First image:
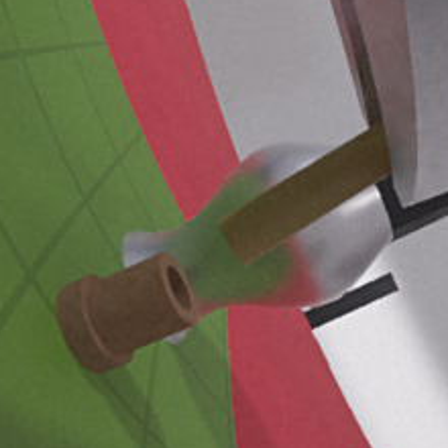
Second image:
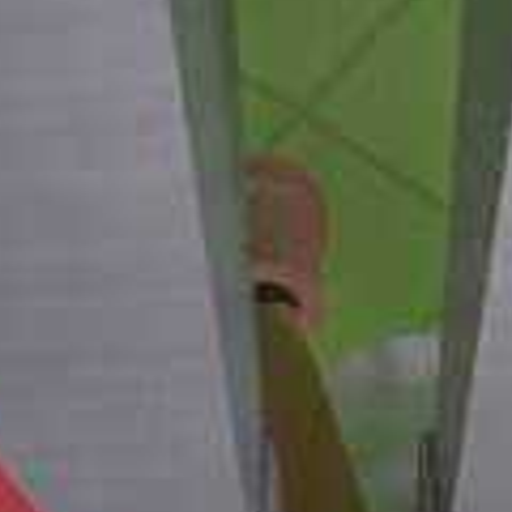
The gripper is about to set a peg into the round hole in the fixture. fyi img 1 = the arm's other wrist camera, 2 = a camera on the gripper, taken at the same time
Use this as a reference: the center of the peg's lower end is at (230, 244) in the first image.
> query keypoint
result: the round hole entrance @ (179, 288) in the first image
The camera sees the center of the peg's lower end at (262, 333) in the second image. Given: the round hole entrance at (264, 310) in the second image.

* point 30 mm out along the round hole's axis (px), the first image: (310, 230)
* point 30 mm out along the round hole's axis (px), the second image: (271, 470)
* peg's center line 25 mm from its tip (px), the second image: (309, 484)
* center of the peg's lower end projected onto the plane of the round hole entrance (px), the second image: (259, 259)
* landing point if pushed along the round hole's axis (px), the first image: (159, 275)

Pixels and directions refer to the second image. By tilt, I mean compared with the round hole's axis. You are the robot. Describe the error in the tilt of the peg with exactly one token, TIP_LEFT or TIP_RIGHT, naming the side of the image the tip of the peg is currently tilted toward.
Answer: TIP_LEFT

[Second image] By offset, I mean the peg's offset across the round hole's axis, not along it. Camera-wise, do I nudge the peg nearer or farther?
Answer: farther
